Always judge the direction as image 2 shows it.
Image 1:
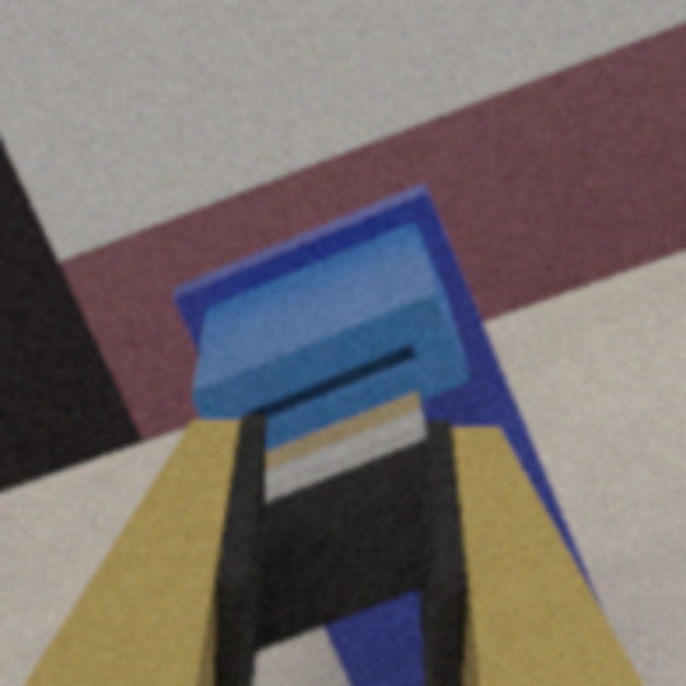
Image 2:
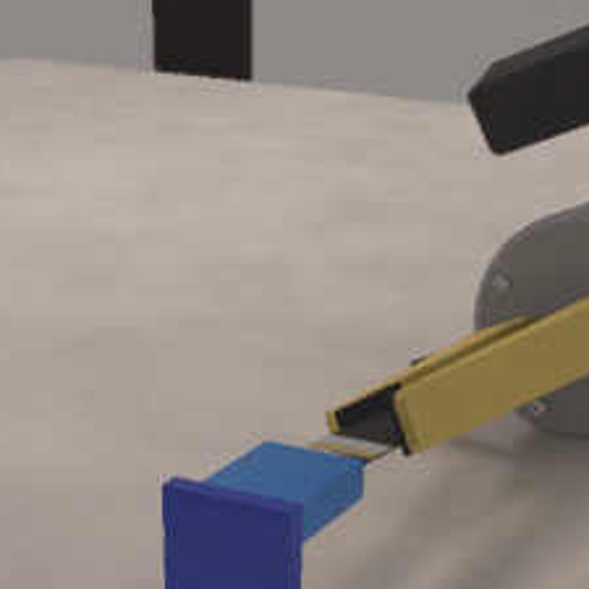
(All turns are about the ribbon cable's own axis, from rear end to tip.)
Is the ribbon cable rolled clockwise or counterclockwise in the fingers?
Clockwise
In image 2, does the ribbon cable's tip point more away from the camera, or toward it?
Toward
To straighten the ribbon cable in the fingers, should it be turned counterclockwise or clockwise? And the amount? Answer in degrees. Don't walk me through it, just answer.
24 deg counterclockwise
